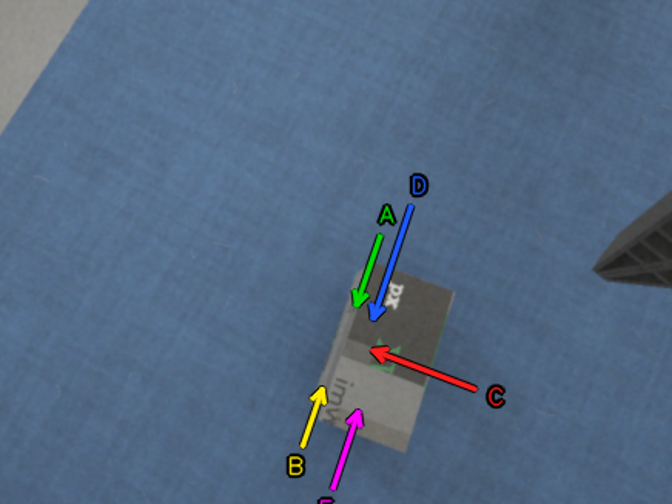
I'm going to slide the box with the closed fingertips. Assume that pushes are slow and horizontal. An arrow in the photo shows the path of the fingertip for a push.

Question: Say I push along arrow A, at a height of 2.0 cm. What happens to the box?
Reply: It slides, and turns counterclockwise by about 10° (seen from above).
